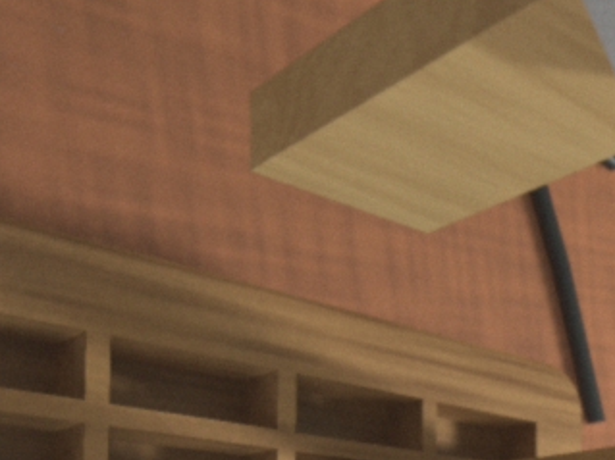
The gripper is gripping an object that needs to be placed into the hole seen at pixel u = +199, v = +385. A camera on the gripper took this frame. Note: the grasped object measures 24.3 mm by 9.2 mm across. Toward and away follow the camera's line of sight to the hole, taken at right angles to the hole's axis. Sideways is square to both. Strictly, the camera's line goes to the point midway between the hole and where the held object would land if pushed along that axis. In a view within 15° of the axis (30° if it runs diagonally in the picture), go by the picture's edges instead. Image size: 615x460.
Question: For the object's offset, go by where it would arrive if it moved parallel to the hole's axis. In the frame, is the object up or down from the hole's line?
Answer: It's up from the line in the frame.

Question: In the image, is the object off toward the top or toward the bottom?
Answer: Top
